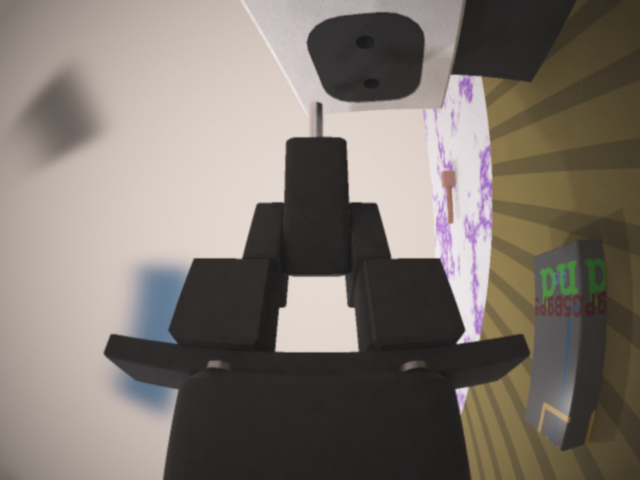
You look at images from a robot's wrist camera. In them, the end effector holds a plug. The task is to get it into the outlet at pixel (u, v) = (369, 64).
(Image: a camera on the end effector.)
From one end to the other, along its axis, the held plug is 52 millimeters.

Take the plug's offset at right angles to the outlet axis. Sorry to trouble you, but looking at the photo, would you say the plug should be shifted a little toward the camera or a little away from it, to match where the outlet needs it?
toward

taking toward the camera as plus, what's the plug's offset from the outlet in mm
-19.3 mm

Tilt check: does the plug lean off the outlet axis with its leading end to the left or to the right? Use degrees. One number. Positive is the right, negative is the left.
-2

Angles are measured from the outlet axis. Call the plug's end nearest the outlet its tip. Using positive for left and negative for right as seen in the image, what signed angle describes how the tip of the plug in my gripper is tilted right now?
2°

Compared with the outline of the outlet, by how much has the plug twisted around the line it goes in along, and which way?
Clockwise, 14°.

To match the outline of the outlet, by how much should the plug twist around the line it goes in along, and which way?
Anticlockwise, 14°.

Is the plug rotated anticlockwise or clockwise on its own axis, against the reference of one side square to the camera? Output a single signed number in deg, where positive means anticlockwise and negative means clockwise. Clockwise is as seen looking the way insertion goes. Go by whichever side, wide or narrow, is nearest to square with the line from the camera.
0

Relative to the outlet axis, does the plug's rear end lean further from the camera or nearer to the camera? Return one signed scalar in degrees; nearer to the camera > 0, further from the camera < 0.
1

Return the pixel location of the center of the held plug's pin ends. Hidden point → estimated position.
[316, 120]

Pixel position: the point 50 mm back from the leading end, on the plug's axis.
[317, 268]

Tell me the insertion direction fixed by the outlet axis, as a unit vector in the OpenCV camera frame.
[0.02, -0.99, 0.12]

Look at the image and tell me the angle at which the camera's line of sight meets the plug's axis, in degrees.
57 degrees

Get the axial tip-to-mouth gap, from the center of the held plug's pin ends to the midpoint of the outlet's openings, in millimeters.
8.4 mm

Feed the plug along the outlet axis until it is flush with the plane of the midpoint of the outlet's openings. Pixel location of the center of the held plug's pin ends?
[316, 100]

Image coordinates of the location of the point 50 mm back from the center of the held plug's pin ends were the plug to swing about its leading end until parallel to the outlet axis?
[312, 268]
